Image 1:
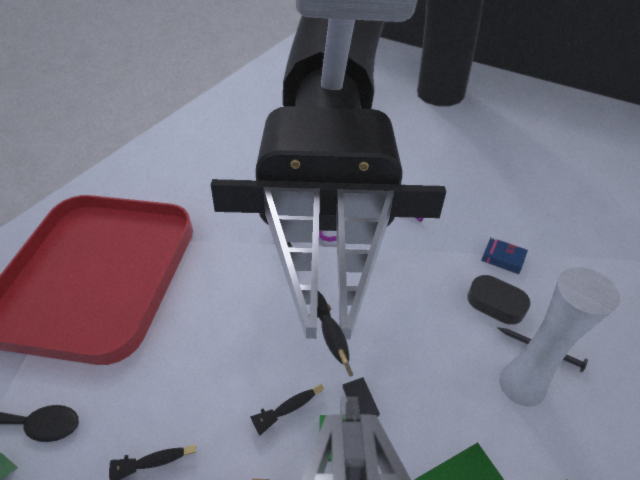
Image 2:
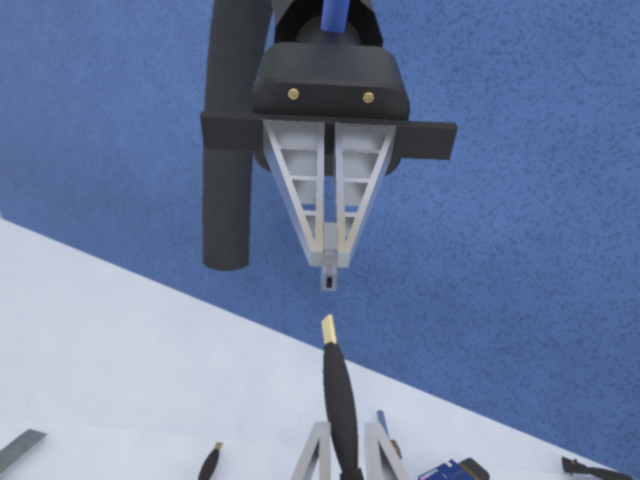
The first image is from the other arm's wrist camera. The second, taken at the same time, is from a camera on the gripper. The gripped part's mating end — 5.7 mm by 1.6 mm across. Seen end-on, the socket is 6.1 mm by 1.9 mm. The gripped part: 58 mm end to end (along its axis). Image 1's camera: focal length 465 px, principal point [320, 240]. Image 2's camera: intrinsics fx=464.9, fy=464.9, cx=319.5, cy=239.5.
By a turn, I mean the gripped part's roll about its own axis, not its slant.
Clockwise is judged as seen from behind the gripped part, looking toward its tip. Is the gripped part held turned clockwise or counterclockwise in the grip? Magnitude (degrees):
Clockwise, 24.0°
